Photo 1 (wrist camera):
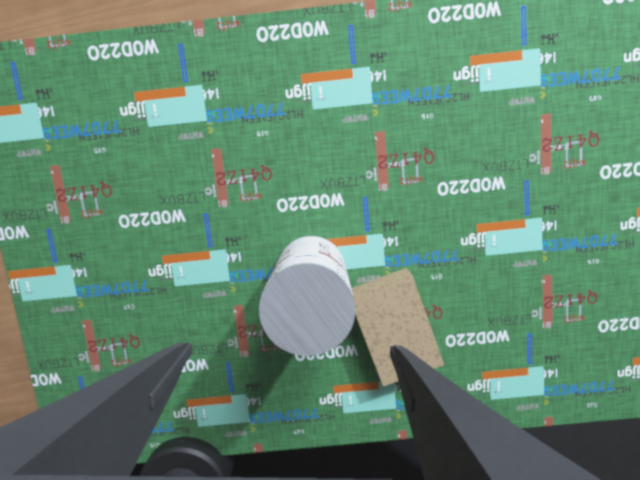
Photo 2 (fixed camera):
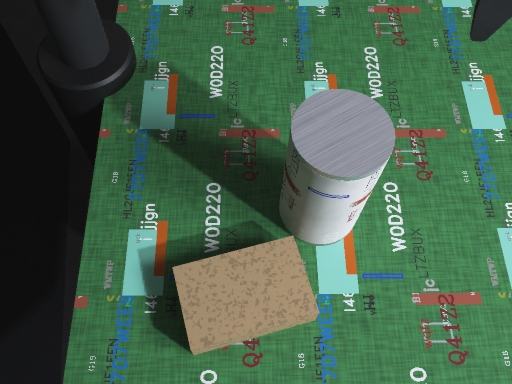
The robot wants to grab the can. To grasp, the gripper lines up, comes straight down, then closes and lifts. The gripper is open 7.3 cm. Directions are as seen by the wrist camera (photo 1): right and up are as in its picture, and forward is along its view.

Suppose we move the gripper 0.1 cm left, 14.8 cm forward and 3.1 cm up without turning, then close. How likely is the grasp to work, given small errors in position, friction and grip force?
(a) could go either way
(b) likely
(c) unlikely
c

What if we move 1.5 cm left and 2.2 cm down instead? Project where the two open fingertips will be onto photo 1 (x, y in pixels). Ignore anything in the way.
(150, 407) and (347, 410)

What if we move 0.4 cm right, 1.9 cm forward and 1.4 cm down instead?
(217, 369) and (392, 372)

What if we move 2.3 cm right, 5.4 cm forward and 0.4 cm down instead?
(271, 326) and (416, 328)
